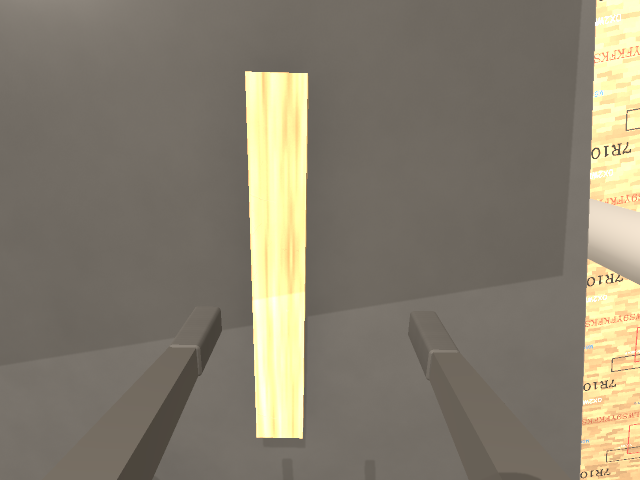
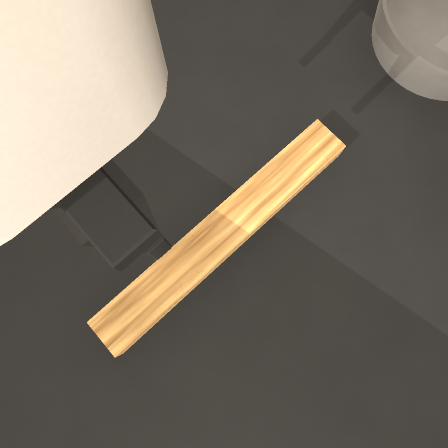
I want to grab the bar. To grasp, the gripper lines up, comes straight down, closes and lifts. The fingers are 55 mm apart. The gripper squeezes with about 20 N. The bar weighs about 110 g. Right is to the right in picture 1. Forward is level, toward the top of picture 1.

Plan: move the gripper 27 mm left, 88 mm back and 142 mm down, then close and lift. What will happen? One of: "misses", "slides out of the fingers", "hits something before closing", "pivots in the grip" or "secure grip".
secure grip
